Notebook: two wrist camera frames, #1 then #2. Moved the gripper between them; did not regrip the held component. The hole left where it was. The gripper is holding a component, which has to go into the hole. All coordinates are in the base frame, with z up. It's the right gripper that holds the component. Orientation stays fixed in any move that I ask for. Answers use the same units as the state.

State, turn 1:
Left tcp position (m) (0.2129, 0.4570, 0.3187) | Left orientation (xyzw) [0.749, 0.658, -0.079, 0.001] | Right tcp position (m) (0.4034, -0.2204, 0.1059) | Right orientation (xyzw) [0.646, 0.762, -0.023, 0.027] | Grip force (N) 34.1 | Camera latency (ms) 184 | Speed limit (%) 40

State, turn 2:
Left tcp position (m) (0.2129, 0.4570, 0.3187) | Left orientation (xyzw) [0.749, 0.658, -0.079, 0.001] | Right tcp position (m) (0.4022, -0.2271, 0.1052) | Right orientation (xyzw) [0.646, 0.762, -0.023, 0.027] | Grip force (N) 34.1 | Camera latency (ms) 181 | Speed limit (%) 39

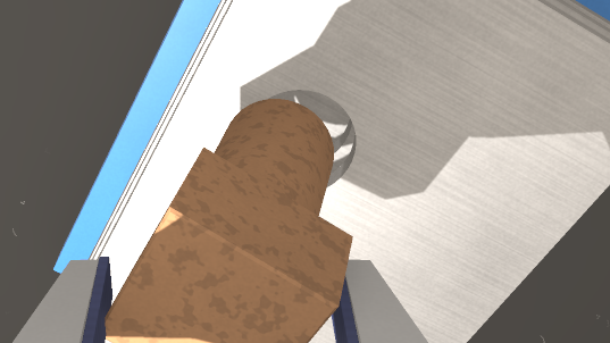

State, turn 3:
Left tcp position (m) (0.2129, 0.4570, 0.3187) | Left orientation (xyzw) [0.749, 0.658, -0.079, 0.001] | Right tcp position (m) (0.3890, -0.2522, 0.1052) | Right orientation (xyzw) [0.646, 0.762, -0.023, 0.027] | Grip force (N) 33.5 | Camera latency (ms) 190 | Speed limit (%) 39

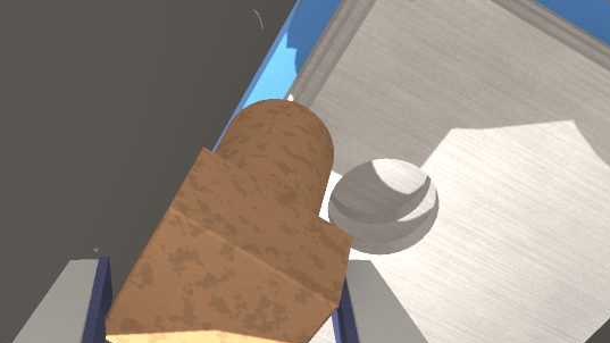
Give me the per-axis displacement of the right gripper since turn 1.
(-0.0144, -0.0318, -0.0007)
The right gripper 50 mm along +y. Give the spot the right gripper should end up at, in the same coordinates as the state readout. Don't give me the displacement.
(0.3890, -0.2022, 0.1052)
